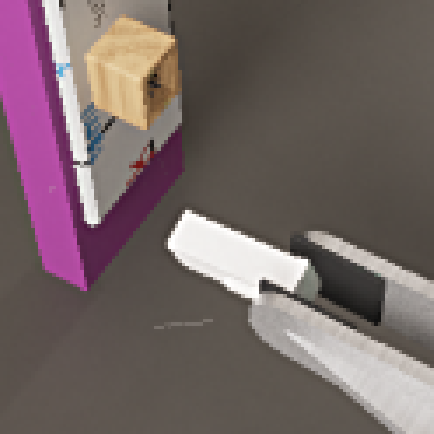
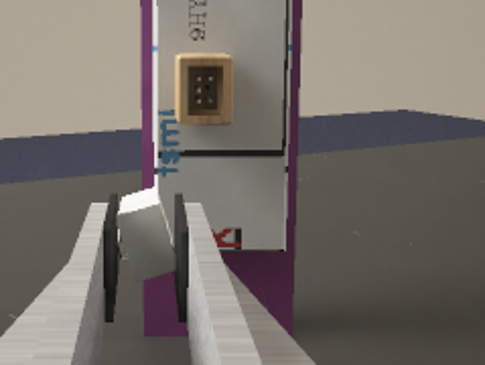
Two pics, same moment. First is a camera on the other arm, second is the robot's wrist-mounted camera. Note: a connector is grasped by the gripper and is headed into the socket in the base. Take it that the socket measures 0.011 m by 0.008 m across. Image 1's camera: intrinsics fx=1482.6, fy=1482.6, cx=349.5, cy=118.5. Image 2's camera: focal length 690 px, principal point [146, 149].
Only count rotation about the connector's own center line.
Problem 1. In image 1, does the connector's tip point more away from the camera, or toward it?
Away

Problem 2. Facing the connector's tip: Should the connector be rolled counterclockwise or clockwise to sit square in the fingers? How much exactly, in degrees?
17° counterclockwise
